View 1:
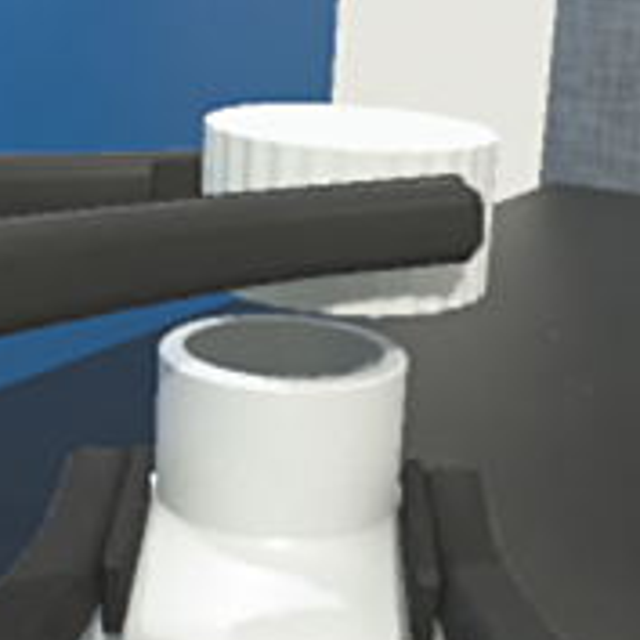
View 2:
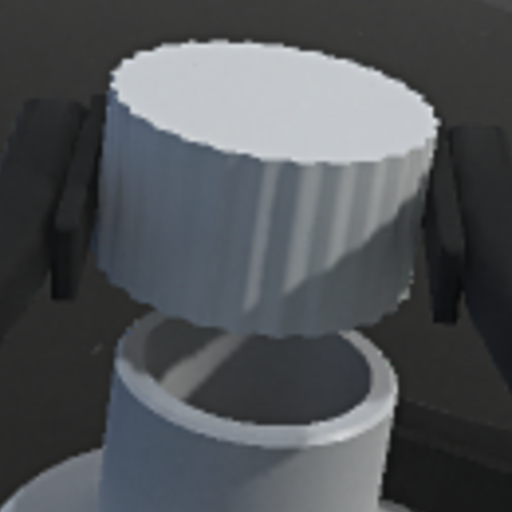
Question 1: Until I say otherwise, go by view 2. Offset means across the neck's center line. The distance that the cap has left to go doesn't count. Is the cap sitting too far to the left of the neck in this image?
Yes
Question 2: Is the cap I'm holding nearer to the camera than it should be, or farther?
It's farther than it should be.
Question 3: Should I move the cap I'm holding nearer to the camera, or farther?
I should move it nearer.
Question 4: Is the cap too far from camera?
Yes
